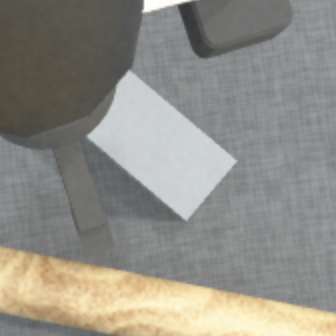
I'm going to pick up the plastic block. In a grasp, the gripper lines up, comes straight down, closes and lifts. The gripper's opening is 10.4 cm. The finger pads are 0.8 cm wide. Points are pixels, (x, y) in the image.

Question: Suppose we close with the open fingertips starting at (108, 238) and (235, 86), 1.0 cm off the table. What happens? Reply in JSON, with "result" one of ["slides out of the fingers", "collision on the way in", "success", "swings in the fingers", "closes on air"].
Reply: {"result": "success"}
